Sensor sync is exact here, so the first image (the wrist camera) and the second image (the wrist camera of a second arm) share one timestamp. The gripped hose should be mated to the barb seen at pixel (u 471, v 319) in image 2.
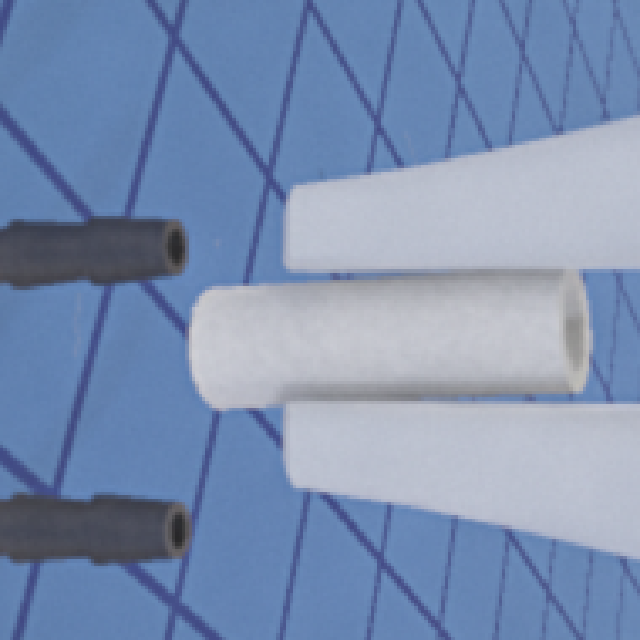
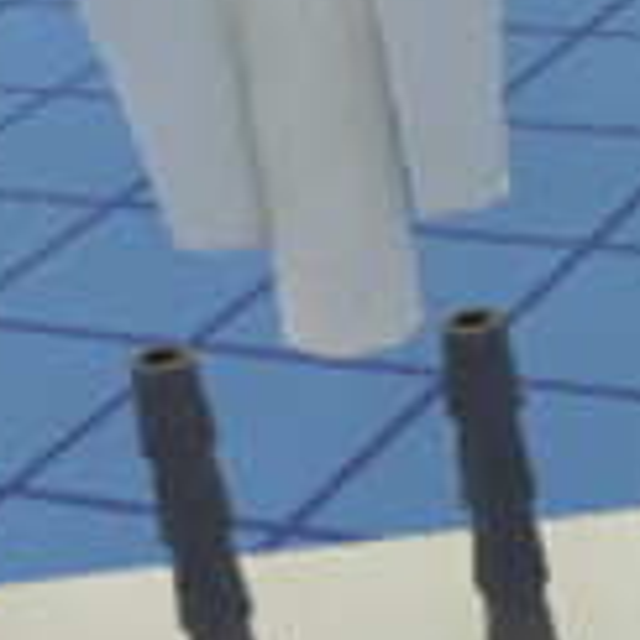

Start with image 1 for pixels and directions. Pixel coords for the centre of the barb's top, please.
[176, 247]
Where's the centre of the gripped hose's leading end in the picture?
[213, 348]
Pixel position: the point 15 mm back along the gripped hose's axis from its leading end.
[397, 338]
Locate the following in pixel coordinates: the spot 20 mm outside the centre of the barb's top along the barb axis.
[425, 235]
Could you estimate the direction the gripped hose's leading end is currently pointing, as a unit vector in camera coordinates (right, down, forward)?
[-0.94, 0.06, 0.35]
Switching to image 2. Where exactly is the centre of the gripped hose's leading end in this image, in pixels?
[353, 327]
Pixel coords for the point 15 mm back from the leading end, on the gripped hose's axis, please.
[323, 121]
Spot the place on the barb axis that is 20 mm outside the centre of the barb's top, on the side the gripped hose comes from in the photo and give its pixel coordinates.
[428, 45]
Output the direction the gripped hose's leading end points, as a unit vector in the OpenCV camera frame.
[0.08, 0.89, 0.45]
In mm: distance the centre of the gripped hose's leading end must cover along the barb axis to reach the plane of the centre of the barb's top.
1.7 mm
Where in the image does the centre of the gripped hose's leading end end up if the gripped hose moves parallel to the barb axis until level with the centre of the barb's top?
[357, 350]
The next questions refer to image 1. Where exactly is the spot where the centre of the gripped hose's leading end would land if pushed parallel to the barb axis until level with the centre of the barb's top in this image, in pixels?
[193, 349]
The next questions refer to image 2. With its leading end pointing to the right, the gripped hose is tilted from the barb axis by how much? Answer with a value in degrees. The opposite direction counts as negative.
-2
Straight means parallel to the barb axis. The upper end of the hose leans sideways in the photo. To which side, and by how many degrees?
Right, 2°
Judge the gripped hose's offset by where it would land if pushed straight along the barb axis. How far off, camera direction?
2.0 mm too close to the camera.
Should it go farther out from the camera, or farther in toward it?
Farther out from the camera, 2.0 mm.
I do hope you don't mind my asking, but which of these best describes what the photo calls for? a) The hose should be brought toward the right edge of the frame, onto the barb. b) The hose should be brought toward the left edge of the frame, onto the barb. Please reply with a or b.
a
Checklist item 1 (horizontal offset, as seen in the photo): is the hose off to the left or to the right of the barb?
Left
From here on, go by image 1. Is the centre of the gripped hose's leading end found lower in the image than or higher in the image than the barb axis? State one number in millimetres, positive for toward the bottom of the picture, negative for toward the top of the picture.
7.8
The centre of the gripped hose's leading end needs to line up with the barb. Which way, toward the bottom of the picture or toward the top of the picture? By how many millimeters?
7.8 mm up
